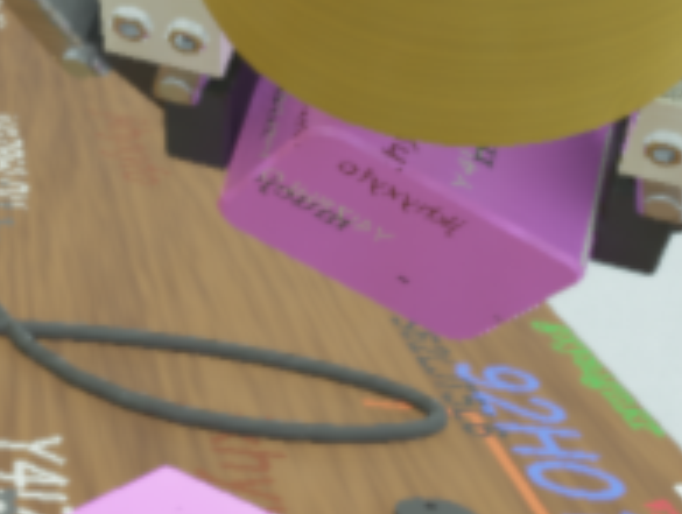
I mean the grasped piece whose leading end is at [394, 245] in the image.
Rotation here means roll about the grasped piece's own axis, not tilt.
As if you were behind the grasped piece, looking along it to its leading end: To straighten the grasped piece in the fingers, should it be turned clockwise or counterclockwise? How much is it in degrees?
clockwise, 29°
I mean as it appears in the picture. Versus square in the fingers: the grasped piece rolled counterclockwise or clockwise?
clockwise
